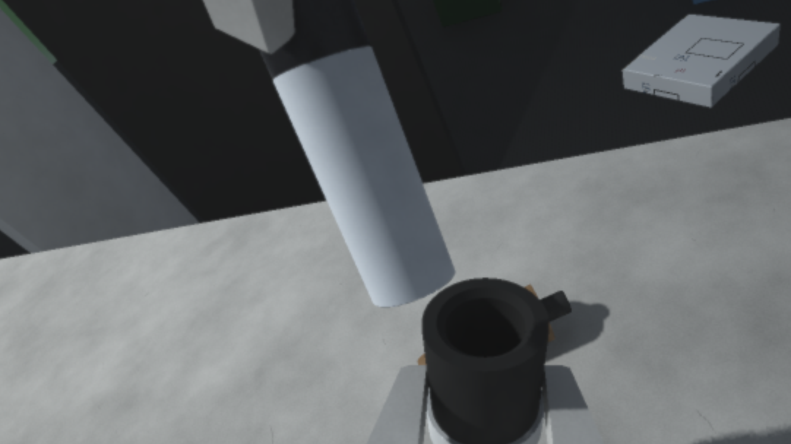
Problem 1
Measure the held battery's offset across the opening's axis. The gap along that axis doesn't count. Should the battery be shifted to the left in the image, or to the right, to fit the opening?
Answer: It should be shifted to the right.
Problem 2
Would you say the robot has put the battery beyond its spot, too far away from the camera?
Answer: No
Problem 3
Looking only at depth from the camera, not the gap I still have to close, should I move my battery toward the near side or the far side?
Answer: Toward the far side.
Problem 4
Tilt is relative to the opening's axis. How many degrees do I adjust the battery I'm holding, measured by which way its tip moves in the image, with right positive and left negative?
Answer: -16°
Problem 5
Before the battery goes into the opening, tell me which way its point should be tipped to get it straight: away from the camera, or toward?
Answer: Away
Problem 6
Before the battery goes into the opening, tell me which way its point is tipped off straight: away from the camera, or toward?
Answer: Toward
